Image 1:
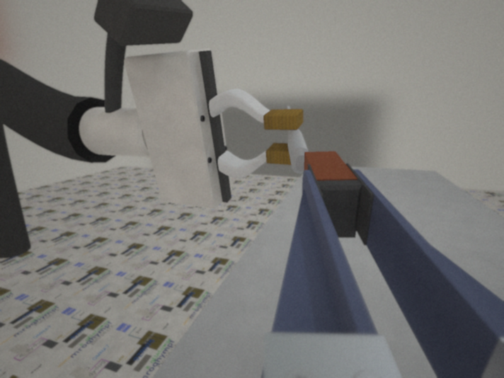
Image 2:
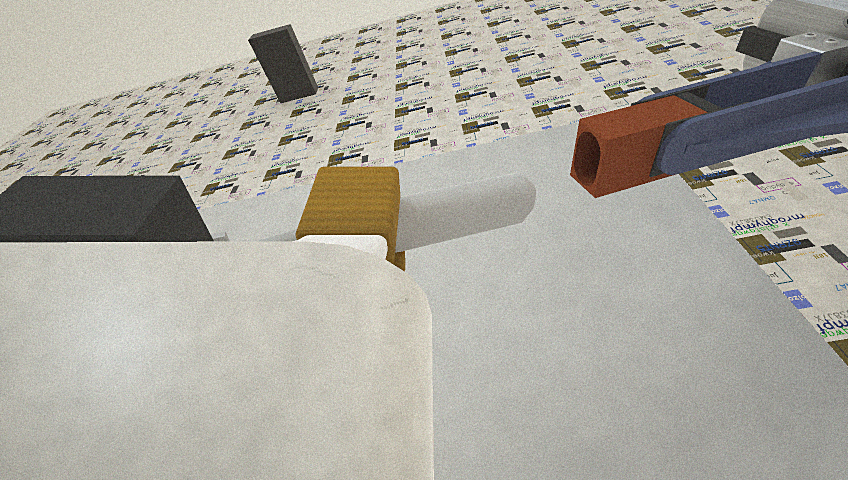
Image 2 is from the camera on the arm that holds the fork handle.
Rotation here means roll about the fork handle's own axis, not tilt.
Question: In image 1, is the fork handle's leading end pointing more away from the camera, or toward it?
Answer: toward
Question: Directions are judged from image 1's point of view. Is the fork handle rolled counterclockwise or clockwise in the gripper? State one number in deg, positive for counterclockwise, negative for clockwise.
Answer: -2.2
